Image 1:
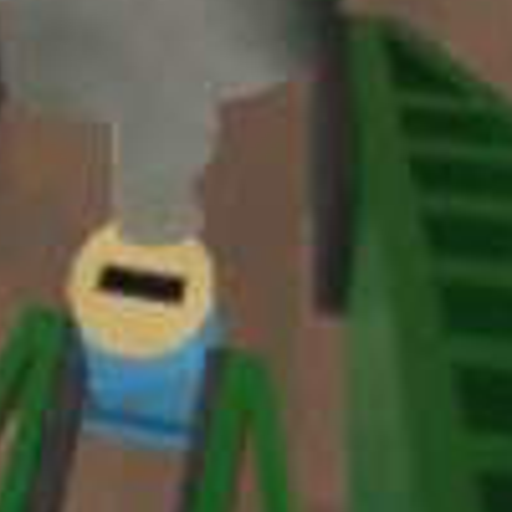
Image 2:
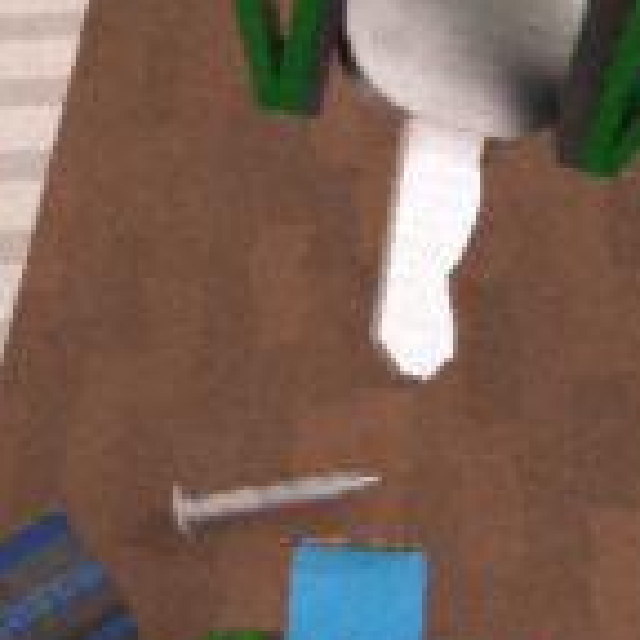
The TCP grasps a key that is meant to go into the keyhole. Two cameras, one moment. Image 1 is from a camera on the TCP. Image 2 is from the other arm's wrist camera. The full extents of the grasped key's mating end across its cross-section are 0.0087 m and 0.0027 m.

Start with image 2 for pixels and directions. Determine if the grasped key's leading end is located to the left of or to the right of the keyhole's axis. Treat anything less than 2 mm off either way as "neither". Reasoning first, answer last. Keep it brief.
Tip at (410, 376), keyhole at (359, 548)
Gap along the axis ≈ 17.3 mm
Pushed straight in, it lands at (400, 548)
Its miss has a component of 40.4 px to the right
Scale that way ≈ 10.17 px/mm
Offset = 40.4 / 10.17 = 4.0 mm
Final answer: Right
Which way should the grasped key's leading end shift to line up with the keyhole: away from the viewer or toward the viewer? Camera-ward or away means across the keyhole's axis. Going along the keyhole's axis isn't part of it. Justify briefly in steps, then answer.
Image 2: tip at (410, 376), keyhole at (359, 548)
Image 1: tip at (163, 233), keyhole at (141, 284)
Let g be the gap along the axis, d the offset away from image 2's camera, and s the offset to the right in image 2
s ≈ 4.0 mm
In image 2 it looks 17.4 mm out along the axis: 1.0 g - 0.1 d = 17.4
In image 1 it looks 4.0 mm out along the axis: 0.4 g + 0.83 d - 0.38 s = 4.0
Solving: g = 17.2 mm, d = -1.7 mm
Final answer: Away
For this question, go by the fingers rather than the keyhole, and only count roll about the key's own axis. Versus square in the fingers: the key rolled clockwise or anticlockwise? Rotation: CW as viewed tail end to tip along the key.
Anticlockwise
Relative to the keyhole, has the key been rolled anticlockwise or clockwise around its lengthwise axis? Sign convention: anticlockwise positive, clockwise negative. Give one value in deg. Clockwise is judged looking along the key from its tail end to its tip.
22
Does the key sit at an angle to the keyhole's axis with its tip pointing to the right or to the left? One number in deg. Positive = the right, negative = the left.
-5
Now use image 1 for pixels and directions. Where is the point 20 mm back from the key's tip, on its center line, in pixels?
(165, 130)
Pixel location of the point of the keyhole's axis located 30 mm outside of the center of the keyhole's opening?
(114, 145)
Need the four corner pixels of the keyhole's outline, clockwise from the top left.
(102, 262), (188, 277), (182, 307), (95, 291)
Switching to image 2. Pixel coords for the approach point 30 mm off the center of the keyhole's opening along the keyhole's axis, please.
(378, 258)
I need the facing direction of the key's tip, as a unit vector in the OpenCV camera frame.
[-0.14, 0.96, -0.25]
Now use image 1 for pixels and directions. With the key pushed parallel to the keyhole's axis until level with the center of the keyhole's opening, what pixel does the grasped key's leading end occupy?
(175, 308)
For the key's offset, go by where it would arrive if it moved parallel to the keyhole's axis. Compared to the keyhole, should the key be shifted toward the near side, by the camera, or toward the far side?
Toward the far side, 3.2 mm.
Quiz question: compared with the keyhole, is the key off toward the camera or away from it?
Toward it
